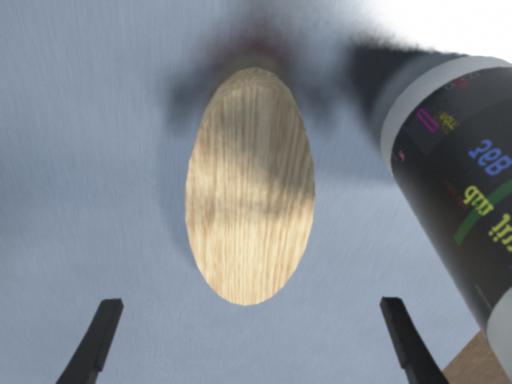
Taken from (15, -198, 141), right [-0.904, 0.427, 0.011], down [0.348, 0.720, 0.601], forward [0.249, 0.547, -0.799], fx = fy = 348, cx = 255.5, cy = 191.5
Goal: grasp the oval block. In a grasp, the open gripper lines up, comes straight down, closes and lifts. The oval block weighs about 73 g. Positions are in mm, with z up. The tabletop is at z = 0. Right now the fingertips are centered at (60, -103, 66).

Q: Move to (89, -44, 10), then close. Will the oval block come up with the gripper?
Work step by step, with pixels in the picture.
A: Open fingertips: (174, 289) and (327, 288)
Their height above the table: 10 mm
Way in: clear.
The fingers overlap it by 11 mm from their tips.
They only catch its edge, so the first finger pushes it aside.
Answer: No.
